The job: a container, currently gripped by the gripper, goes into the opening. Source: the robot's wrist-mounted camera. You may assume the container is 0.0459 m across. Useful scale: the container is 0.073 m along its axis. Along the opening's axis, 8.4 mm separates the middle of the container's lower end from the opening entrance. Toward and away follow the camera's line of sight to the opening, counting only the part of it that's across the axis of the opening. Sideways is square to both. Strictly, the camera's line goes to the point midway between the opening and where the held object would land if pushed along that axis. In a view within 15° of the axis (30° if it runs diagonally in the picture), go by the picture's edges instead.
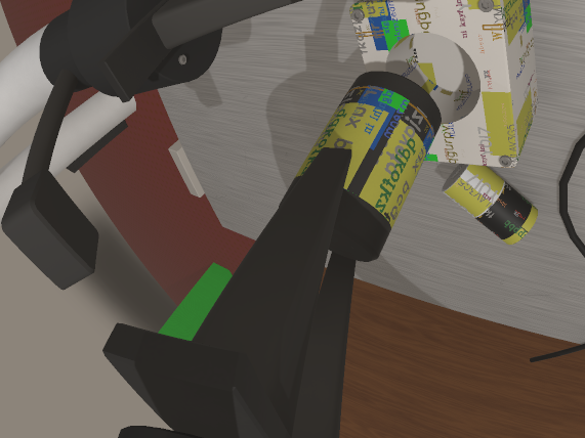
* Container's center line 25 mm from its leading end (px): (375, 143)
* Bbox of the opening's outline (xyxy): [385, 32, 480, 123]
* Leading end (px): (398, 102)
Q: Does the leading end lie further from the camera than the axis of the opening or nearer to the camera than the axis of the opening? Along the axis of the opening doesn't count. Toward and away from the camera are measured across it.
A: Further
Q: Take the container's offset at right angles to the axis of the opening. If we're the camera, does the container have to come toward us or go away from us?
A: toward us
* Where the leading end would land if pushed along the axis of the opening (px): (405, 94)
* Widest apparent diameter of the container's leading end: 87 px
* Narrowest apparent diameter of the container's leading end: 48 px
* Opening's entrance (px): (431, 80)
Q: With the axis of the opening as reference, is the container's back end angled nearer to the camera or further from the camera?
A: Further
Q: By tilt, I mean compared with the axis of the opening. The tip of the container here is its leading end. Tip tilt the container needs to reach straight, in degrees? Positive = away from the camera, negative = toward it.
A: +16°
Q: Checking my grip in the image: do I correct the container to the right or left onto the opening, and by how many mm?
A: Right, 4.8 mm
